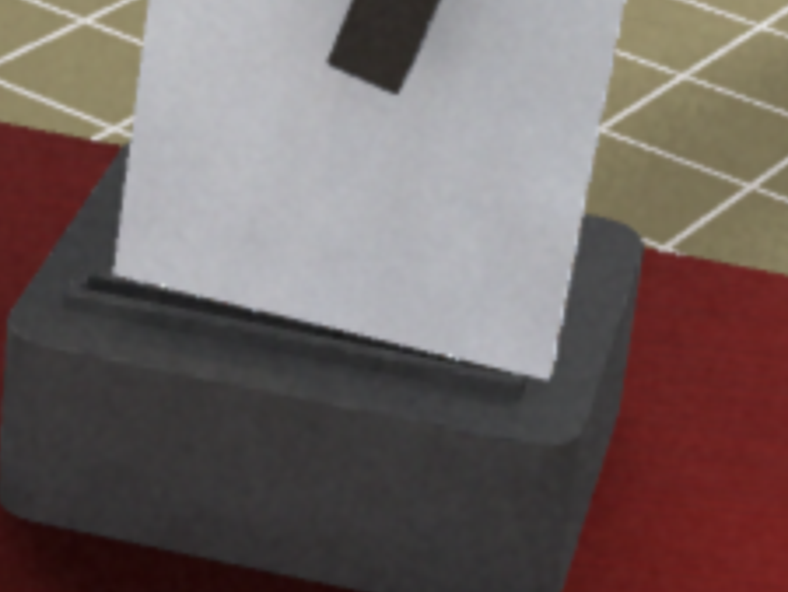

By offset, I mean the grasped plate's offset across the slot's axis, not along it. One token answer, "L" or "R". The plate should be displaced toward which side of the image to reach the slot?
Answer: L

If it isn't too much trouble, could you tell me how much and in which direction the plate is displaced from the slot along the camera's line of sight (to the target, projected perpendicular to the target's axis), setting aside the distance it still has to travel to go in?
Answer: 10.1 mm toward the camera

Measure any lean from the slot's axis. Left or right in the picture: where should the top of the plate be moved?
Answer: Left

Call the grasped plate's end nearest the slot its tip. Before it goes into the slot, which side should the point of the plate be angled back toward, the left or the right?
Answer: It should be angled back toward the right.
